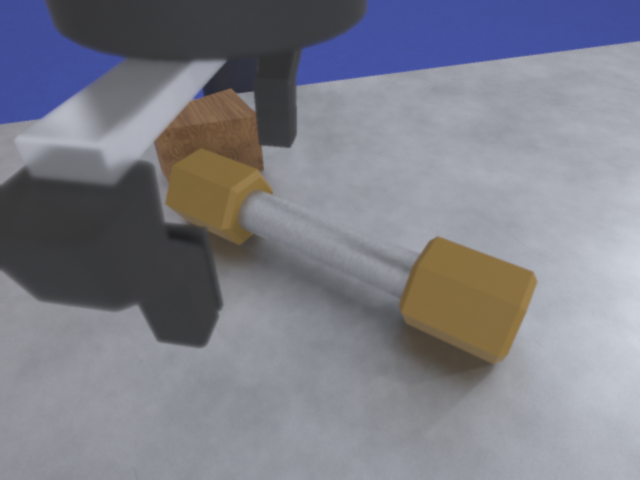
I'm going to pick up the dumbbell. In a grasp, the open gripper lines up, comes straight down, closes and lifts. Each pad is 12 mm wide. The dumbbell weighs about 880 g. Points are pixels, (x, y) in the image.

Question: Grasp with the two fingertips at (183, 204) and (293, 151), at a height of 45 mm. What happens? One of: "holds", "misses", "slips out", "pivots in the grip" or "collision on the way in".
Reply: misses
